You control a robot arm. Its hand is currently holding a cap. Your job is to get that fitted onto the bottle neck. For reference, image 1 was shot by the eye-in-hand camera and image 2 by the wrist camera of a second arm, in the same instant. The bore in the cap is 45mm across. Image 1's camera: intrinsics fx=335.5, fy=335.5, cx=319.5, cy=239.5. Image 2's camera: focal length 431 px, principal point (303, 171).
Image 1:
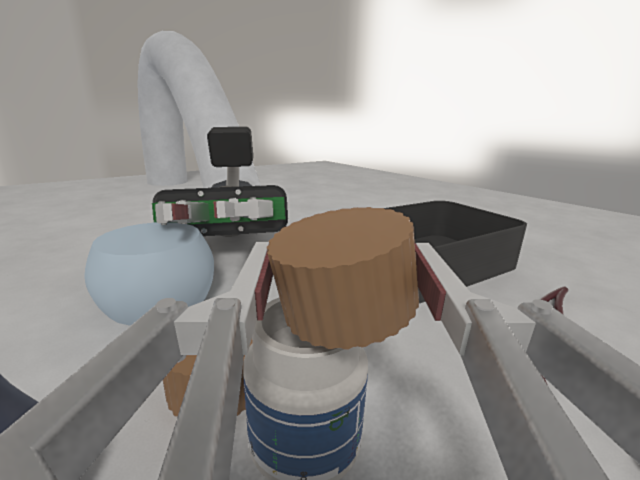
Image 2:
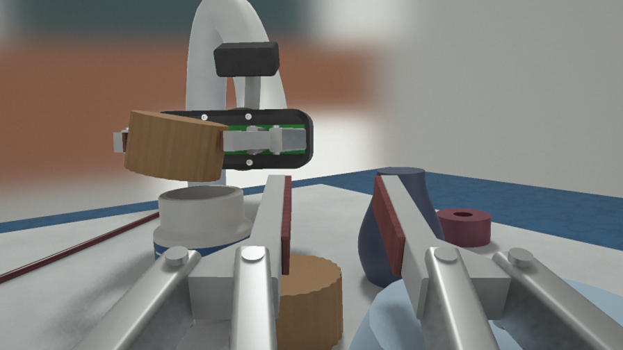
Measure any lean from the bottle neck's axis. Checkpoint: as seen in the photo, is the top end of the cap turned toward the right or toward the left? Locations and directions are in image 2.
right
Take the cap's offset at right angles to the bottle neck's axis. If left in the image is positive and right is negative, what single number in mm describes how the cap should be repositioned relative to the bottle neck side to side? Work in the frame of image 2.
-14 mm
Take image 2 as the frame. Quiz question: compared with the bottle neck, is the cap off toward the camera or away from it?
Away from it
